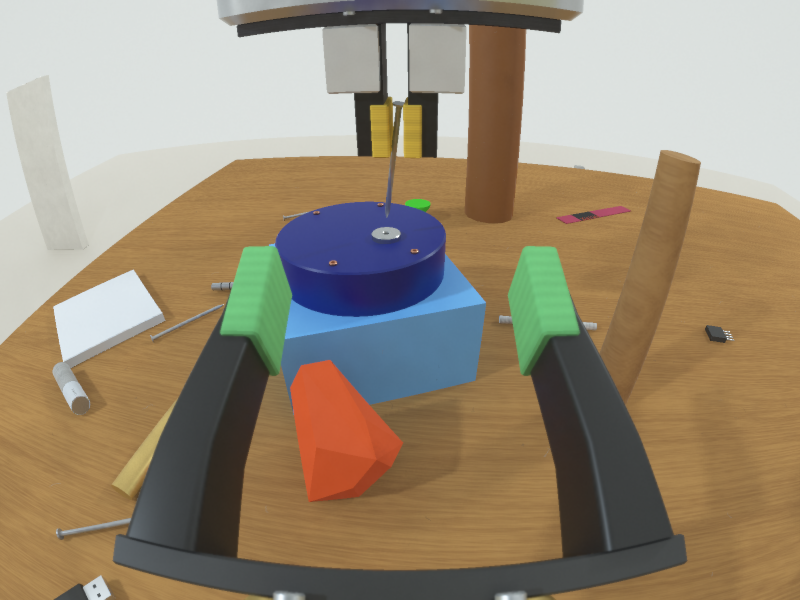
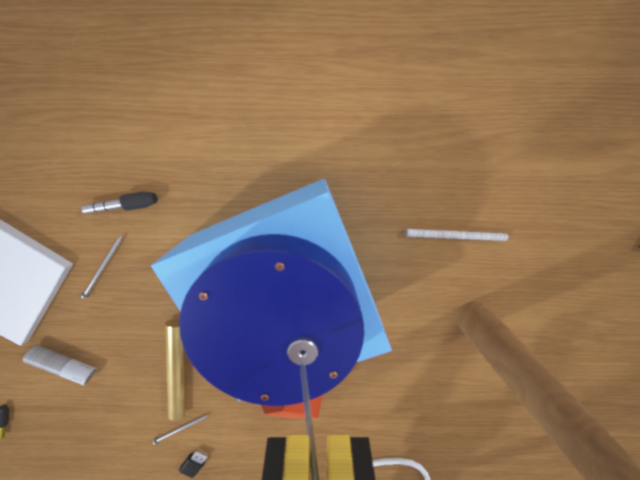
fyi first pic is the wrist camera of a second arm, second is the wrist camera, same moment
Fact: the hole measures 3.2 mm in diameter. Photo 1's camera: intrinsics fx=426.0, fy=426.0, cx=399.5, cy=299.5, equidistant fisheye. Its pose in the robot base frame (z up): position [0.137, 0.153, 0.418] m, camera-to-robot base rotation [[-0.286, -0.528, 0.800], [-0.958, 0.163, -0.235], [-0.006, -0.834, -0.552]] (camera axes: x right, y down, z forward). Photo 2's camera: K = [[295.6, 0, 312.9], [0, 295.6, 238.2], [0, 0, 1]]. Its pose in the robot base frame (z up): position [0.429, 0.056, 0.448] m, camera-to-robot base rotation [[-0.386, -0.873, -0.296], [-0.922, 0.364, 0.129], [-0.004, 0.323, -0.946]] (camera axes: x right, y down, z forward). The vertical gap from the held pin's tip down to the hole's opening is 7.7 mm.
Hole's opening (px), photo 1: [386, 232]
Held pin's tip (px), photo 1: [386, 217]
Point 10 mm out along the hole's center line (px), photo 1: [385, 215]
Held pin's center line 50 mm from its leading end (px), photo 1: [396, 129]
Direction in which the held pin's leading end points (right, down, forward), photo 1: [-0.11, 0.71, 0.70]
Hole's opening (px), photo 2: [302, 353]
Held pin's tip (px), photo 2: [302, 361]
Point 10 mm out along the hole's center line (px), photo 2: [301, 368]
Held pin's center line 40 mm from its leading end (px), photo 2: [312, 453]
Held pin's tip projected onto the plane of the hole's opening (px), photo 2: [302, 350]
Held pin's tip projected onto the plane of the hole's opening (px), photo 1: [387, 231]
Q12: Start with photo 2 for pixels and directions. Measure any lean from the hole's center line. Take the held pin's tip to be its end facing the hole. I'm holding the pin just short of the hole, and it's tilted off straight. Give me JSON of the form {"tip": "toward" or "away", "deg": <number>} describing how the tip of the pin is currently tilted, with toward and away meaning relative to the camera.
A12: {"tip": "toward", "deg": 10}
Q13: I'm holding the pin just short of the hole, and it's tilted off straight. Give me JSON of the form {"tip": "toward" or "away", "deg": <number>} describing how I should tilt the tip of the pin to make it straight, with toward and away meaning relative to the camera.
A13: {"tip": "away", "deg": 10}
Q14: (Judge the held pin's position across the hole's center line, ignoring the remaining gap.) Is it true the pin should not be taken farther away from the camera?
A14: No
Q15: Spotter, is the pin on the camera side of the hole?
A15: Yes
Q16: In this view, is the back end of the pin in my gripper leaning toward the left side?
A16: No
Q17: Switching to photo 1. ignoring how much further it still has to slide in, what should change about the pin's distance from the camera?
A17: make it closer
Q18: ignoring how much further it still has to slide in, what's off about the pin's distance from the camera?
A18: it's too far
